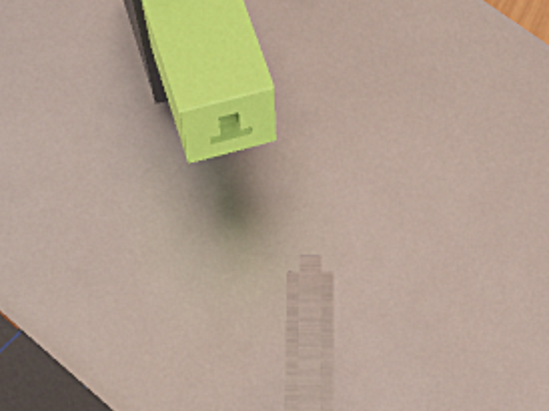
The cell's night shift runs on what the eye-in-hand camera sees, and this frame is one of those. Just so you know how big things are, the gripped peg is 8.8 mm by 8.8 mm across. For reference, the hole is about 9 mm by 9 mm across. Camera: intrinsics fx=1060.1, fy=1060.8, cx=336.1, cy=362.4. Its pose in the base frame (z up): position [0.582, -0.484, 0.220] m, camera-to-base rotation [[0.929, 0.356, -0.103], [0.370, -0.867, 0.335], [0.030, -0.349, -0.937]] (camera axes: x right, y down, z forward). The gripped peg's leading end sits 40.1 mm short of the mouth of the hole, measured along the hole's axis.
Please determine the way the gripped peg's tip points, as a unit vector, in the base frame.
[-0.37, 0.93, -0.04]
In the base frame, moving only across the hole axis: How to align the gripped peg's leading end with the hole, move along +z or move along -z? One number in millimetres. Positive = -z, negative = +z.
10.9
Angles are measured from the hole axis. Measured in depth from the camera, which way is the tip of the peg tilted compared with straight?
Away from the camera
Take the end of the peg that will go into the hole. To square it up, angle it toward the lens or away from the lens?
Toward the lens
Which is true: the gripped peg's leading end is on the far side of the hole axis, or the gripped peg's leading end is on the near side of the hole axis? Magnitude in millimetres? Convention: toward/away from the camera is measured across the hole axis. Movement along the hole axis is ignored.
near side, 10.1 mm
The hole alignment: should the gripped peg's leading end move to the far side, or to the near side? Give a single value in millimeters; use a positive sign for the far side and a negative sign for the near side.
10.1
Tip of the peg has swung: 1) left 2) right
2
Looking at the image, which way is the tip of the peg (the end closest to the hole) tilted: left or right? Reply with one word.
right
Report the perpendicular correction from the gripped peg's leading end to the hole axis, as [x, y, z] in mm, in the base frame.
[-3.6, -3.0, -10.9]
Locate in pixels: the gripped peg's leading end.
(310, 265)
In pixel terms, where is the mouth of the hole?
(230, 127)
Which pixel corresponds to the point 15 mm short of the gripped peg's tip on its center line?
(309, 339)
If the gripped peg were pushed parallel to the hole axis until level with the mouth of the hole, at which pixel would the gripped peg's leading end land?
(249, 90)
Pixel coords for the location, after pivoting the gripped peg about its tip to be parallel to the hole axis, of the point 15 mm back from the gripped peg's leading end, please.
(335, 337)
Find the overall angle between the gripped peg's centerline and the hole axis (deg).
18 degrees
